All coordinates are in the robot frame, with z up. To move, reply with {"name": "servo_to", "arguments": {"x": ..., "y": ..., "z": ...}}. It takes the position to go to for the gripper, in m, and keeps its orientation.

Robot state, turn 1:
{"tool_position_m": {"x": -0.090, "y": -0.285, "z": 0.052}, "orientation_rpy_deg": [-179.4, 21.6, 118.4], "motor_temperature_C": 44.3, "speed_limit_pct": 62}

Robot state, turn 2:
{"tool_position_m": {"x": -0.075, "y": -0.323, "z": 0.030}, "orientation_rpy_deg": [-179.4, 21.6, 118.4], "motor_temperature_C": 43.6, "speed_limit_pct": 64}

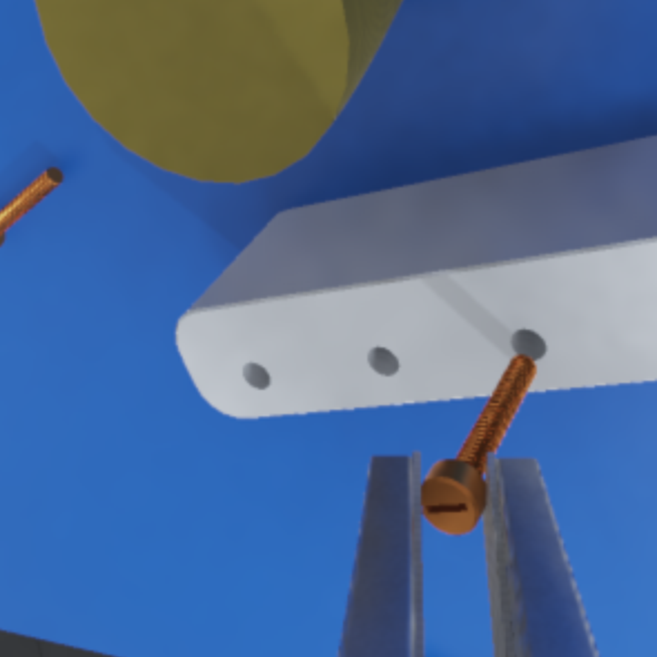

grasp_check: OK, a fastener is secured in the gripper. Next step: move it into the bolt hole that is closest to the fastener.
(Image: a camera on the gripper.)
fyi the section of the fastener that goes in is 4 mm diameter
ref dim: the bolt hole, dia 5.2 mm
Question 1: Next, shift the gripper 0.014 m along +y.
{"name": "servo_to", "arguments": {"x": -0.075, "y": -0.309, "z": 0.030}}
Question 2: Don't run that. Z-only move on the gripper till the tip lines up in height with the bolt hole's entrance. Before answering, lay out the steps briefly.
Now at {"x": -0.075, "y": -0.323, "z": 0.030}
Move by {"x": 0.000, "y": 0.000, "z": -0.002}
x: -0.075 + 0.000 = -0.075
y: -0.323 + 0.000 = -0.323
z: 0.030 - 0.002 = 0.028
So: {"name": "servo_to", "arguments": {"x": -0.075, "y": -0.323, "z": 0.028}}
